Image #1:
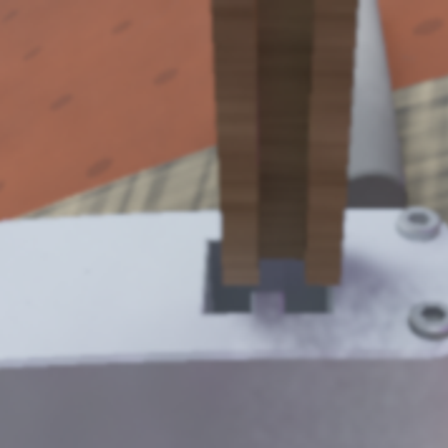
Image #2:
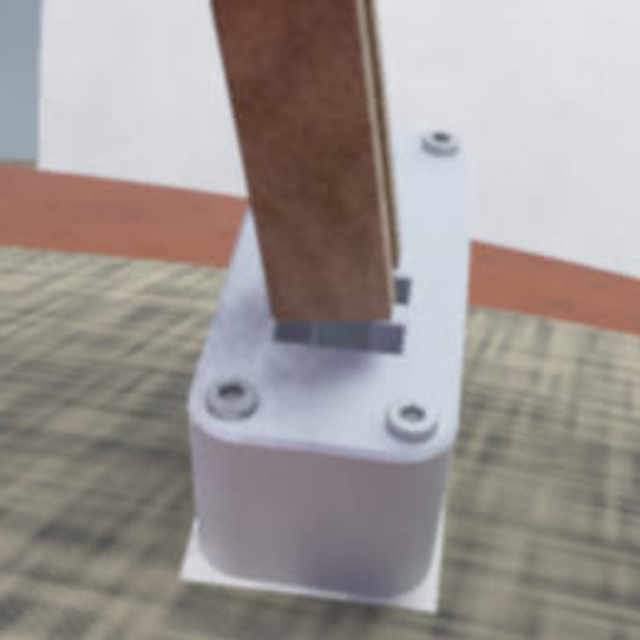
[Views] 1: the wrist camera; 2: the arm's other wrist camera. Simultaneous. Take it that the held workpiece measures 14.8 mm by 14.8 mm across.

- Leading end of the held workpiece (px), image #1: (282, 248)
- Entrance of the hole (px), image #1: (267, 273)
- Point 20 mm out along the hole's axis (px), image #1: (264, 145)
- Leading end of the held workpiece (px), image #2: (339, 288)
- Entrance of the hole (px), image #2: (343, 306)
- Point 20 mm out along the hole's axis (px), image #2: (351, 178)
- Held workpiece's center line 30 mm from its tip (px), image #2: (309, 81)
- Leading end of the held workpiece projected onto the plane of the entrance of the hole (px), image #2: (338, 315)
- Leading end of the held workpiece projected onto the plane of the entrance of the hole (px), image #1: (282, 275)
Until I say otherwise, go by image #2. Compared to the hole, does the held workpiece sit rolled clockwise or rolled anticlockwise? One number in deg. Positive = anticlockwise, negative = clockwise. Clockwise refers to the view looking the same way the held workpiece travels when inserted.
0
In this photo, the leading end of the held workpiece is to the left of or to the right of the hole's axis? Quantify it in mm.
Left, 0.7 mm
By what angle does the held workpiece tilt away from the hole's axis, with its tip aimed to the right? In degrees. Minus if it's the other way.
+9
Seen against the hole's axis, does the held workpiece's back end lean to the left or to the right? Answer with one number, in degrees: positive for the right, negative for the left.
-9
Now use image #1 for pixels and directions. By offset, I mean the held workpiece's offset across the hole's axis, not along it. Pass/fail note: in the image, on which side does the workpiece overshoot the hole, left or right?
Right
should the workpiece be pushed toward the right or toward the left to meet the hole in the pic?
toward the left
